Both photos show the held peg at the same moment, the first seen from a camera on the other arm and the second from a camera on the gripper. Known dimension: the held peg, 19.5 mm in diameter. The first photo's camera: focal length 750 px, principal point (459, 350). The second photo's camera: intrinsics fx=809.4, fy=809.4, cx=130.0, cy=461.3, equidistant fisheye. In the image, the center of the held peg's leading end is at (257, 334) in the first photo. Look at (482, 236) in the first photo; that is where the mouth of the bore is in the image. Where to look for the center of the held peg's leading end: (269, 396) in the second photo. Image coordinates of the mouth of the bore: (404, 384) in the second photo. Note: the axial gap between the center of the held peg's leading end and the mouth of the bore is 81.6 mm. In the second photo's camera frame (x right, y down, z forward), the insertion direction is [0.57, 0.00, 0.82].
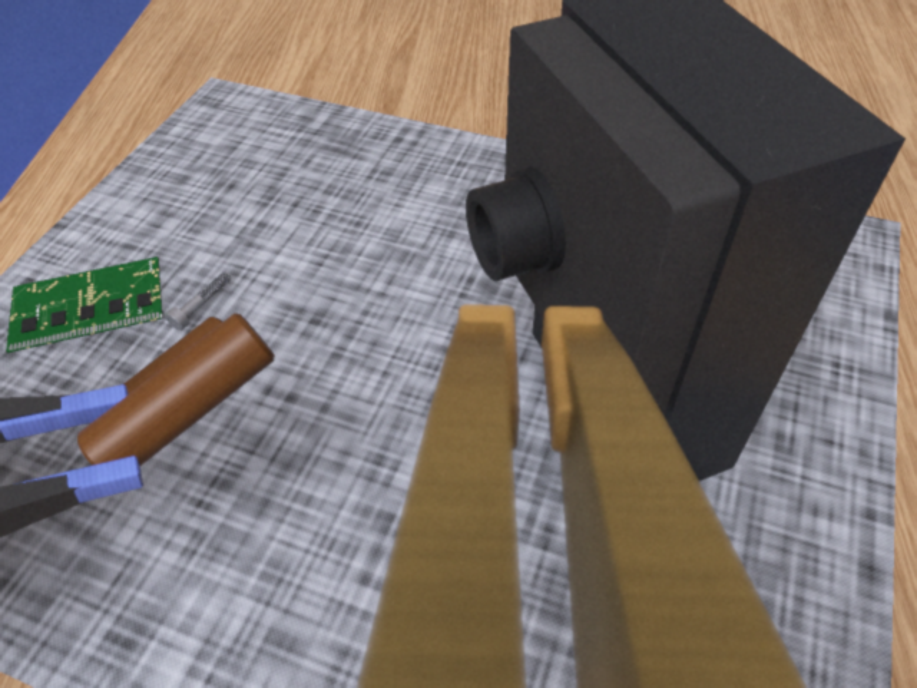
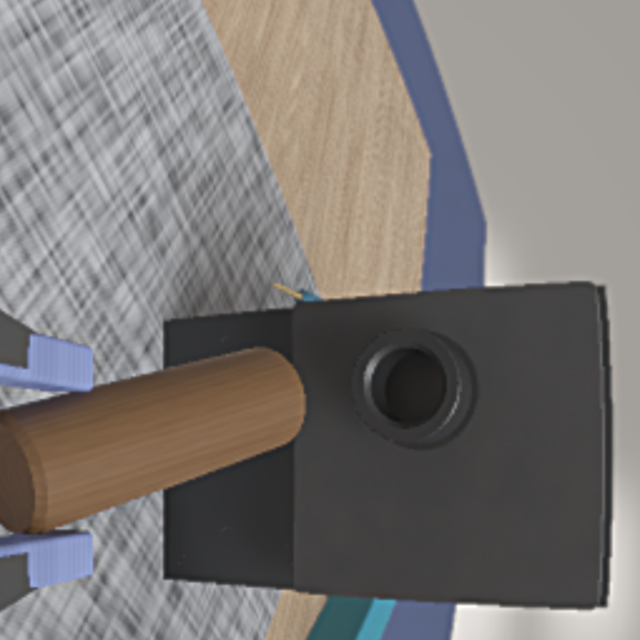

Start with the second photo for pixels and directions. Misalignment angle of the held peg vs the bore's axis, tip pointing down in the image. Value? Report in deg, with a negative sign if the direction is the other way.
-18
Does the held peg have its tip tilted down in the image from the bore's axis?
No
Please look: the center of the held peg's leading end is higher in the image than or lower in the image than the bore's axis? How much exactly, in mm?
Lower, 10.0 mm
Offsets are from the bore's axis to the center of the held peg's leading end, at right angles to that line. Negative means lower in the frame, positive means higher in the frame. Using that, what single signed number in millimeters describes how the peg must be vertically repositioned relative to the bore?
+10.0 mm
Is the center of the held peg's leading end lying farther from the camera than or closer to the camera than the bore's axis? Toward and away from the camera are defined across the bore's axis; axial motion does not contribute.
Farther
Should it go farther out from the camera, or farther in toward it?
Farther in toward the camera, 2.5 mm.
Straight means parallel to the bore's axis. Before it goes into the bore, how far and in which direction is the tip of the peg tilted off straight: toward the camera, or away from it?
12° toward the camera
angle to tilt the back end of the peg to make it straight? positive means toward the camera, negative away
+12°
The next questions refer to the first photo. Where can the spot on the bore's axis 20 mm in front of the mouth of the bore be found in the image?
(428, 252)
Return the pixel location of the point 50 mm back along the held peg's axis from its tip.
(127, 436)
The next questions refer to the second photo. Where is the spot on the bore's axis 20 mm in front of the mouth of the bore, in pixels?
(384, 378)
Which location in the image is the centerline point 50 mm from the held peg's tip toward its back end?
(60, 459)
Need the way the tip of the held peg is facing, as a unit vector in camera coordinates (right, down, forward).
[0.75, -0.25, 0.61]
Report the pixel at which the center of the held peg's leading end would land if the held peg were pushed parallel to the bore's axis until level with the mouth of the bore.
(388, 417)
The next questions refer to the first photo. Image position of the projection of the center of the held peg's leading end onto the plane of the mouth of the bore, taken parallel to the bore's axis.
(493, 263)
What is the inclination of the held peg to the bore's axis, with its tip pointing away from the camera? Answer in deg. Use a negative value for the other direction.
-1
